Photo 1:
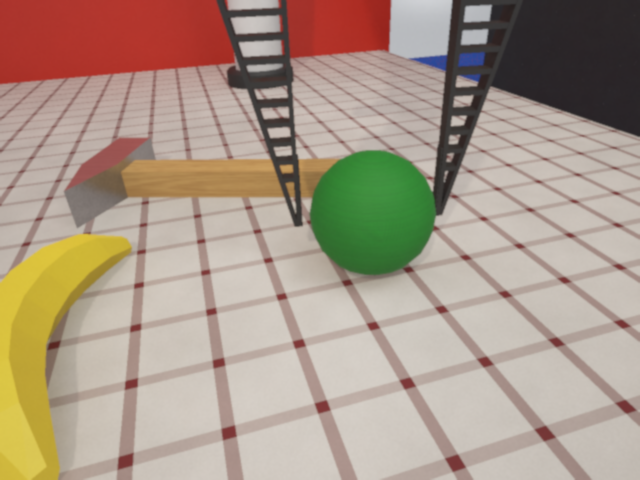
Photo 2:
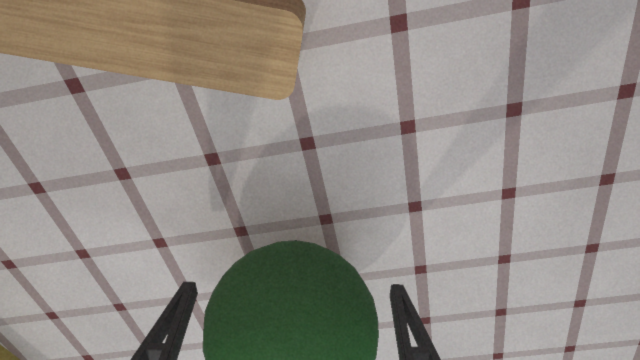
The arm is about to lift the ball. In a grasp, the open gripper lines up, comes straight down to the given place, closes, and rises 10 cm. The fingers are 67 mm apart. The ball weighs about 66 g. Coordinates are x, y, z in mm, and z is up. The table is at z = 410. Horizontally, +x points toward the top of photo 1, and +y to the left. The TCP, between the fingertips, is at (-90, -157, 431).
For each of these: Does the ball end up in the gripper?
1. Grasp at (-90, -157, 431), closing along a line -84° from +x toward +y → Yes.
